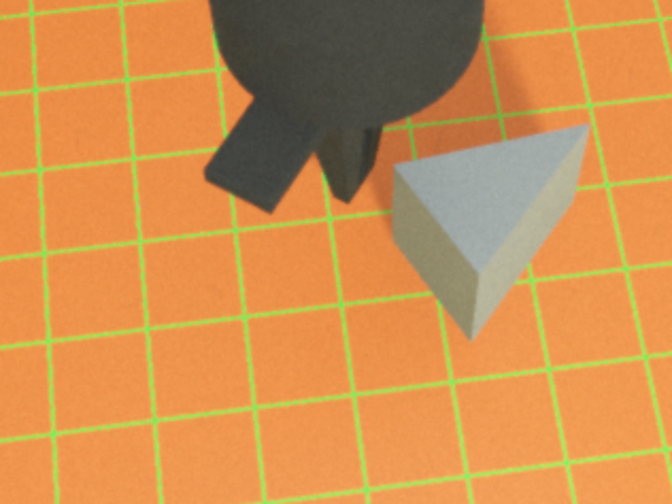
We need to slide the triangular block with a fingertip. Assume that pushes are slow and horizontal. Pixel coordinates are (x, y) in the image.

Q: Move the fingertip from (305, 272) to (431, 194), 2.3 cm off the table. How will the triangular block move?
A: It slides, and turns clockwise by about 35° (seen from above).
